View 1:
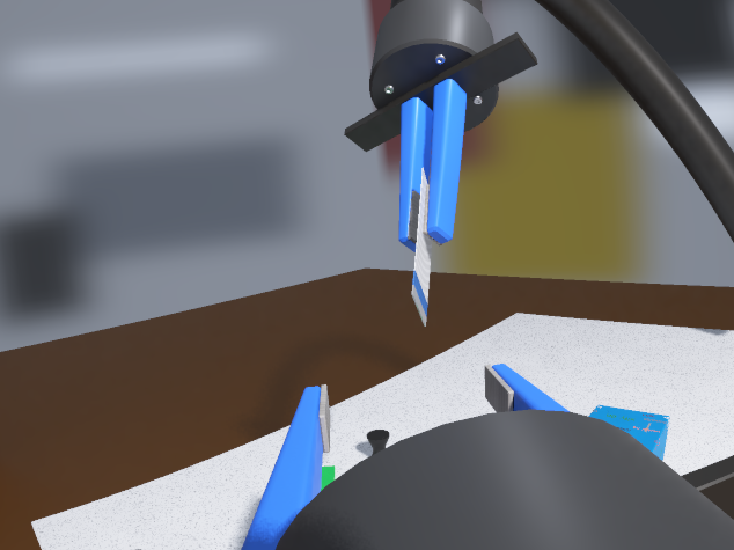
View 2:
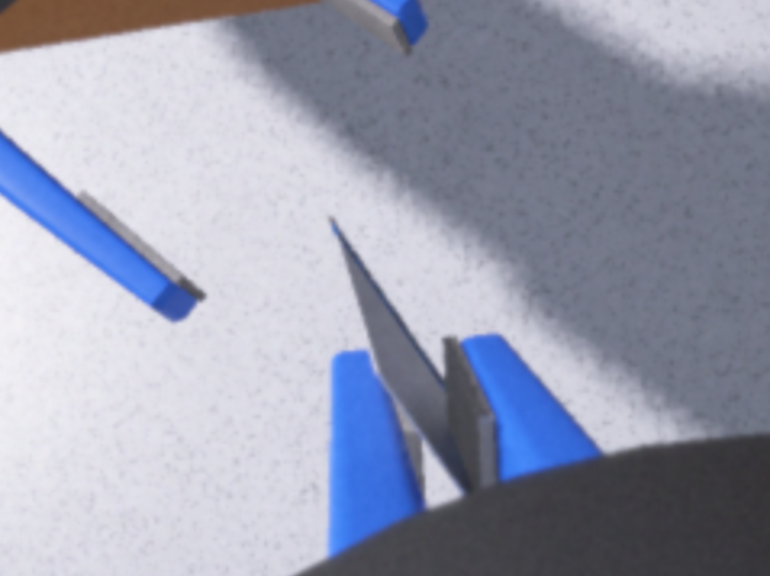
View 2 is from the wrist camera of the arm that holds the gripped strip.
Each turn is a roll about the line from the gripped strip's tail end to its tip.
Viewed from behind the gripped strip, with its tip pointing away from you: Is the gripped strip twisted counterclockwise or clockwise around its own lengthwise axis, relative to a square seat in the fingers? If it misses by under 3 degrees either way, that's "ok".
Counterclockwise
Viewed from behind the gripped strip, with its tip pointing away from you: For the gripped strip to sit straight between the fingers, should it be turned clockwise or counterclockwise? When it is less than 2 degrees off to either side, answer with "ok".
Clockwise
